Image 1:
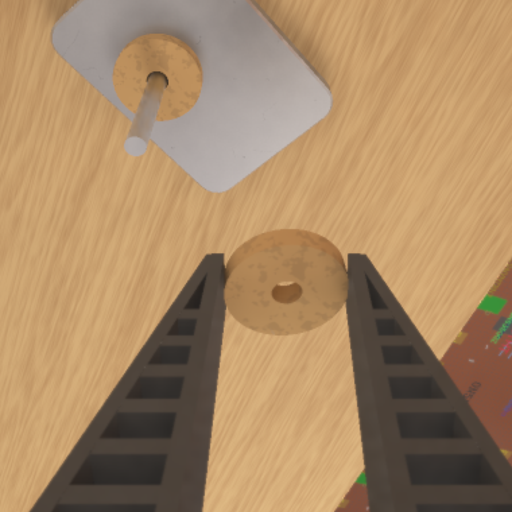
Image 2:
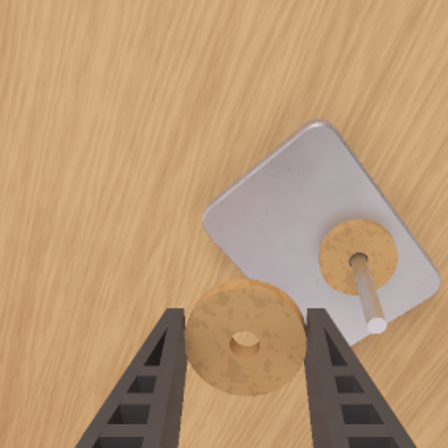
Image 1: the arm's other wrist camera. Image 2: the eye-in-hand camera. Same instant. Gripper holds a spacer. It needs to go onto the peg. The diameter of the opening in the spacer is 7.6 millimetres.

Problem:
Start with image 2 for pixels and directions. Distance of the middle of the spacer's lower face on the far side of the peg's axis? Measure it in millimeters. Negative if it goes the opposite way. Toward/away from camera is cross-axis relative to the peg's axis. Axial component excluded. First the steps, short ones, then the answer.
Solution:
Image 2: leading end at [246, 333], peg at [376, 325]
Image 1: leading end at [284, 274], peg at [135, 146]
Let g be the gap along the axis, d the offset away from image 2's camera, and s the offset to the right in image 2
s ≈ -36.9 mm
In image 2 it looks -6.9 mm out along the axis: 0.55 g + 0.82 d + 0.15 s = -6.9
In image 1 it looks 19.0 mm out along the axis: 0.5 g - 0.74 d + 0.46 s = 19.0
Solving: g = 34.9 mm, d = -25.1 mm
Final answer: -25.1
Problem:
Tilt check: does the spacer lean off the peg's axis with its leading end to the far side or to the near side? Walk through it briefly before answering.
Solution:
Leading end at [246, 333]
10 mm back along its center line: [243, 352]
If it were straight, that would be at [245, 355]
The difference has a component of 3.3 px to the near side
At about 3.45 px/mm, that's 3.3 / 3.45 = 1.0 mm
Its back end leans asin(1.0 / 10) = 6° that way, so its leading end points to the far side
Final answer: Far side
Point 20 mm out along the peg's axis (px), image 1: [122, 183]
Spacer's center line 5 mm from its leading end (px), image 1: [286, 289]
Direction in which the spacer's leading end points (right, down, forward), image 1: [-0.09, -0.55, 0.83]
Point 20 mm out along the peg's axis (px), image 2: [387, 362]
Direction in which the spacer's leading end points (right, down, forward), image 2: [0.09, -0.47, 0.88]
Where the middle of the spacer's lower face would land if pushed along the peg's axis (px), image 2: [251, 271]
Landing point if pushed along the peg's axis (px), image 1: [280, 198]
